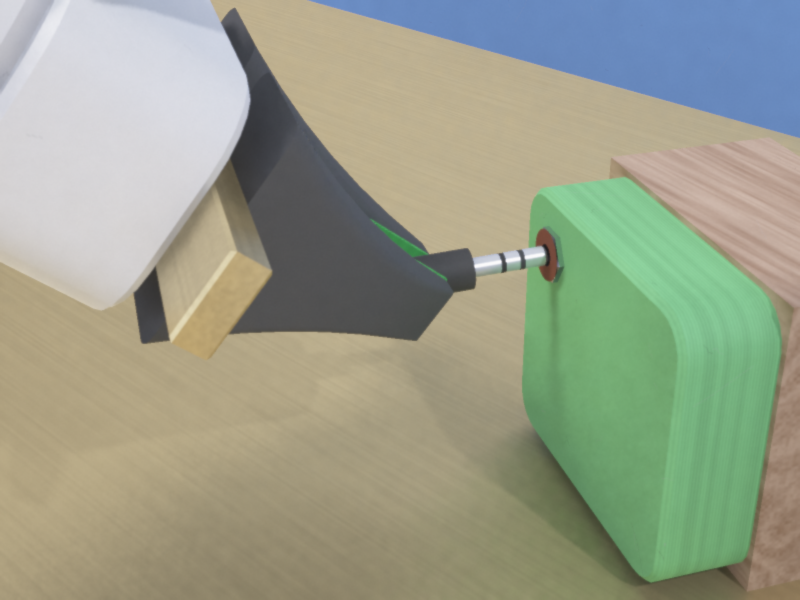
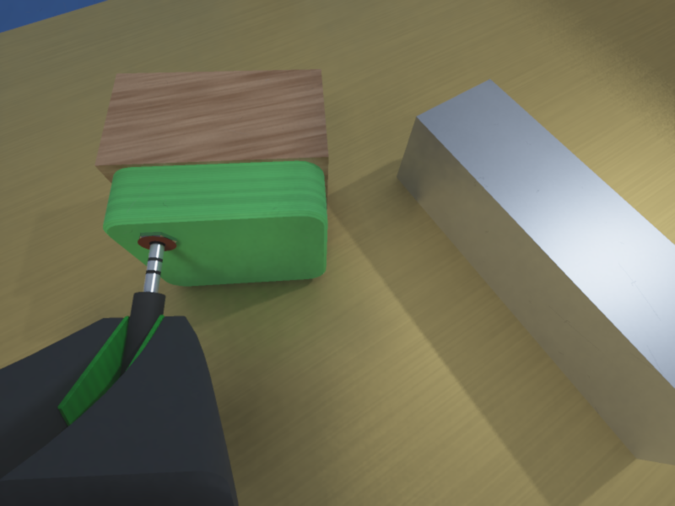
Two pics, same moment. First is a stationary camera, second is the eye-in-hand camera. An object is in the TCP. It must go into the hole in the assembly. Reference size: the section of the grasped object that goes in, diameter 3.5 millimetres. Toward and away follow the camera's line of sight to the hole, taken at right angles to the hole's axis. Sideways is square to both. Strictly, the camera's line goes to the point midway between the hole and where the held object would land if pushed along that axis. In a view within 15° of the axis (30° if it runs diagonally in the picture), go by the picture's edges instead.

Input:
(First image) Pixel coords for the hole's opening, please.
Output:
(546, 255)
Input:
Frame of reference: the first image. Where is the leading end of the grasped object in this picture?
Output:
(545, 255)
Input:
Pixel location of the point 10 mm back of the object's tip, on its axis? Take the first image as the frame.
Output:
(491, 264)
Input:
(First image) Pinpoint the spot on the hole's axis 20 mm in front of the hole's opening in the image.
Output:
(439, 270)
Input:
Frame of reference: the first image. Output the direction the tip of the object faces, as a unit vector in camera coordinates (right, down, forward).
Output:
[0.96, -0.17, 0.20]
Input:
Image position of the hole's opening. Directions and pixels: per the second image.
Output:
(157, 244)
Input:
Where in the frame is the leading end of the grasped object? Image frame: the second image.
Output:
(157, 244)
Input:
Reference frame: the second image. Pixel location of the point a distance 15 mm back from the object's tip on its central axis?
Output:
(149, 298)
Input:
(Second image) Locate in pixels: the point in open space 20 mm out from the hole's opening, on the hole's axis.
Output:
(147, 316)
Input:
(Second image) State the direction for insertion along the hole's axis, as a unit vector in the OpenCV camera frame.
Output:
[-0.08, -0.92, 0.39]
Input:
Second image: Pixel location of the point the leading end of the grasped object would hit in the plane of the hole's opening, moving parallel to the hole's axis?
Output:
(157, 243)
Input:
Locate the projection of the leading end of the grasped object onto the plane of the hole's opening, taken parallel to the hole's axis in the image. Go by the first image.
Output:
(546, 255)
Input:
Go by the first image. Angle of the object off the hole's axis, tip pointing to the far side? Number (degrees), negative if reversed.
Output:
-4
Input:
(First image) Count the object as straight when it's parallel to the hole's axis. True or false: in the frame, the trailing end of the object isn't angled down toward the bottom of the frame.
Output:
False
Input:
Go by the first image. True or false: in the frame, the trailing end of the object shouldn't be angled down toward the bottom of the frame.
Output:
True
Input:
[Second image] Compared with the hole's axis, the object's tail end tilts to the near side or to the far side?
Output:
far side
